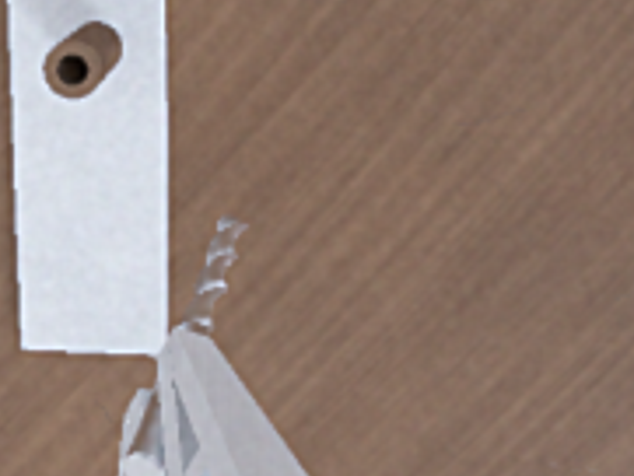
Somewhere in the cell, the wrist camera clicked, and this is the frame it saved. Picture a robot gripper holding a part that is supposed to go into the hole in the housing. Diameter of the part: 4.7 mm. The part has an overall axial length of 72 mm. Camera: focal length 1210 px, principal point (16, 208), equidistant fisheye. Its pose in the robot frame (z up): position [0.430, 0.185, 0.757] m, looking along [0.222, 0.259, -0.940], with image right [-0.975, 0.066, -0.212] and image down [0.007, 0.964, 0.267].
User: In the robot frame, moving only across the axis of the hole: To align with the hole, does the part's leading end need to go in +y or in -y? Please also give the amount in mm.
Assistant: -y, 23 mm
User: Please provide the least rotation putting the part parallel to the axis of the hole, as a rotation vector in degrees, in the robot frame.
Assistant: [6, -5, 0]
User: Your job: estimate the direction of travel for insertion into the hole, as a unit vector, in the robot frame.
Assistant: [0.00, 0.00, -1.00]
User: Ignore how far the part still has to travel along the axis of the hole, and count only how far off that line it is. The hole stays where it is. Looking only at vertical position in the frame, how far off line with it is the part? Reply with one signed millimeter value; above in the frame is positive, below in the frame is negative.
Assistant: -21 mm
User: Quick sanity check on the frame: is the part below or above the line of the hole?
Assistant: Below
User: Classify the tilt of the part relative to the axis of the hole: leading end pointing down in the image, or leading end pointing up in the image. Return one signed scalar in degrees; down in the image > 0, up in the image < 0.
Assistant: -6.1
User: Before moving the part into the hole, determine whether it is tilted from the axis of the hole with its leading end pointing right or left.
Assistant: right
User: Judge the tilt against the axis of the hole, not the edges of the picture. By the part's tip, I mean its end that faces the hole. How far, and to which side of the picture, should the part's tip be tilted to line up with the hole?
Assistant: 4.9° to the left
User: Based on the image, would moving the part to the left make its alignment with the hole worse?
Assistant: No
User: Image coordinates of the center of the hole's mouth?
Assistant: (72, 70)
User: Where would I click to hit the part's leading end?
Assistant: (234, 222)
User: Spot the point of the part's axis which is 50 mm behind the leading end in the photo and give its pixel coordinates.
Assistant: (179, 374)
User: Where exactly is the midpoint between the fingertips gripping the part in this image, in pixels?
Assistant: (166, 378)
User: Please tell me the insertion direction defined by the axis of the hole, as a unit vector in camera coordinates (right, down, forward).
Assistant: [0.21, -0.27, 0.94]
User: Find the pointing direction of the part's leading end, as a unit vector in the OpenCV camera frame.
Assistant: [0.29, -0.36, 0.88]
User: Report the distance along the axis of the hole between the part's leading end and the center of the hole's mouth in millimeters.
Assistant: Can't tell exactly from nearly end-on: roughly 0 to 14 mm. A side view would settle it.
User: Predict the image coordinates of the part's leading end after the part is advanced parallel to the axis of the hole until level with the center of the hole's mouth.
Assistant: (237, 203)
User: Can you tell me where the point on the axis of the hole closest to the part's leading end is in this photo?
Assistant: (60, 81)
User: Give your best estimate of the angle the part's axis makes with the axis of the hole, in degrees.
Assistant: 7.8°
